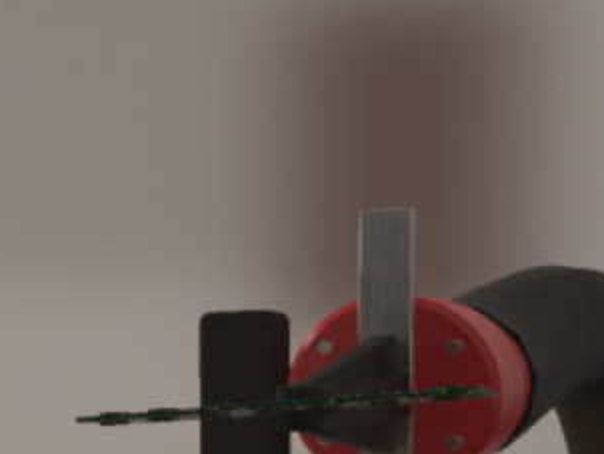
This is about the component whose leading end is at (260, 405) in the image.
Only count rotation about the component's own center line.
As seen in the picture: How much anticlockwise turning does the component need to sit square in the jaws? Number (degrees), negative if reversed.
-6
